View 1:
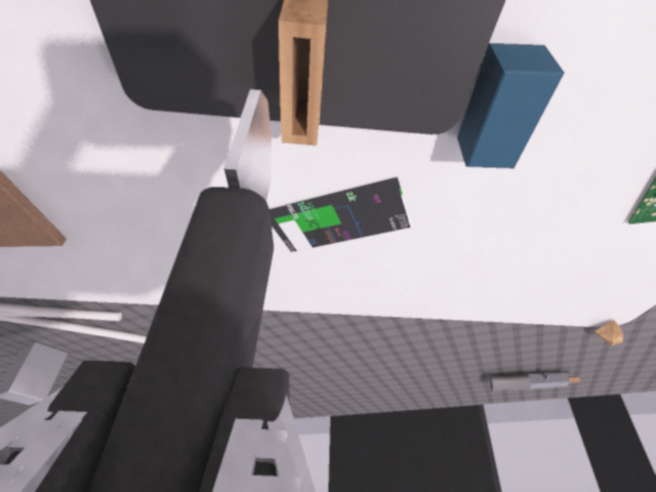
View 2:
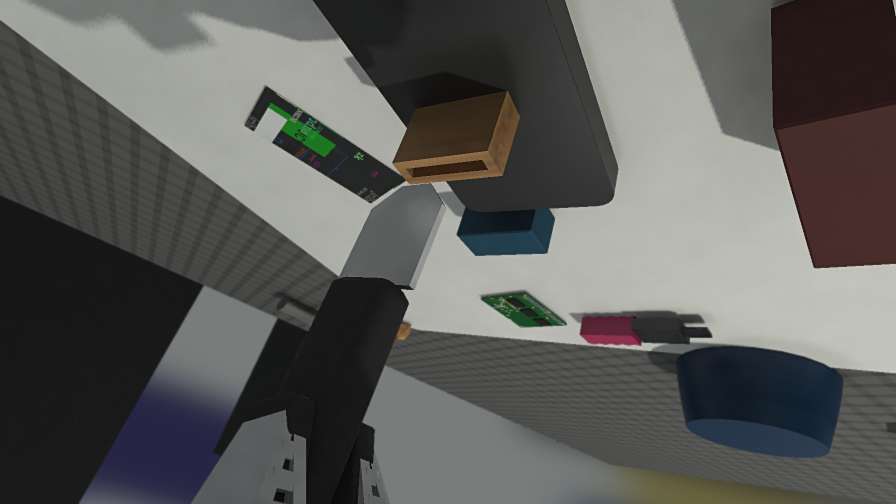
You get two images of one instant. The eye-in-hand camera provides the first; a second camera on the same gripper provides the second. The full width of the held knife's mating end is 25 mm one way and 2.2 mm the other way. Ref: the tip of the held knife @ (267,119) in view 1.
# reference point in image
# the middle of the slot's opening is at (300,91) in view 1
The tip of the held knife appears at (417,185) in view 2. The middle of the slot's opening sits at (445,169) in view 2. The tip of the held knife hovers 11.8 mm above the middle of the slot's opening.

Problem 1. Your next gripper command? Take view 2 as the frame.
Turn the held knife 3 deg clockwise, as seen from its back end. Shift the held knife 6 mm right and 4 mm away from the camera. Then push it straight in.
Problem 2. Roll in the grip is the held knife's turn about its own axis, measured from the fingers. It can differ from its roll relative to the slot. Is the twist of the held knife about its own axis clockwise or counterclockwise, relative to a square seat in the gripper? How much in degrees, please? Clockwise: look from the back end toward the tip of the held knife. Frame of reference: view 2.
0 deg
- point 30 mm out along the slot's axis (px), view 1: (289,166)
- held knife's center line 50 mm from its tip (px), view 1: (219,299)
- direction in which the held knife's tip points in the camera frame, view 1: [0.06, -0.80, 0.60]
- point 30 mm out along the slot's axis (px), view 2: (413,254)
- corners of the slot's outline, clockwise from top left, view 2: (405,168), (482,159), (488,169), (412,177)
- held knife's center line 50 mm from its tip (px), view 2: (343,352)
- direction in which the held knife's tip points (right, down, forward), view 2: [0.31, -0.84, 0.45]
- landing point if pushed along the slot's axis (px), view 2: (429,153)
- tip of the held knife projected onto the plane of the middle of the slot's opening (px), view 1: (273,94)
